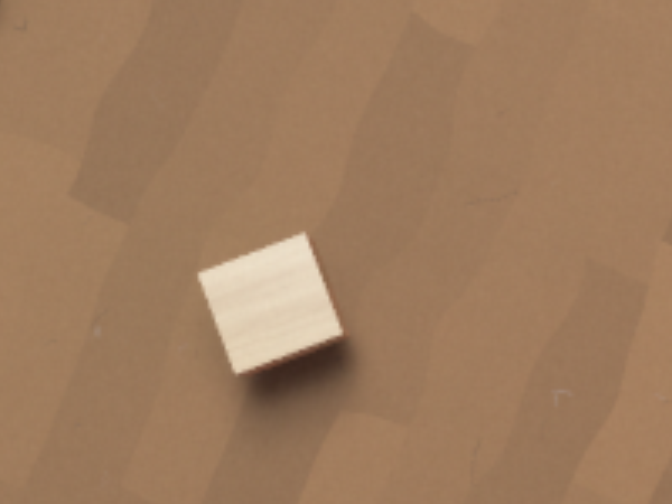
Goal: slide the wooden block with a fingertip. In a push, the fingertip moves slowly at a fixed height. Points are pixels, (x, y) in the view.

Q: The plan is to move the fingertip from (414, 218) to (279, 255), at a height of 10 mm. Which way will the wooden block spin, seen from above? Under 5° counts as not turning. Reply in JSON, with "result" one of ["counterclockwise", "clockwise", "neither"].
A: {"result": "counterclockwise"}

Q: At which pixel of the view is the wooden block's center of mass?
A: (276, 306)

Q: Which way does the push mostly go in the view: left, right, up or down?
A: left
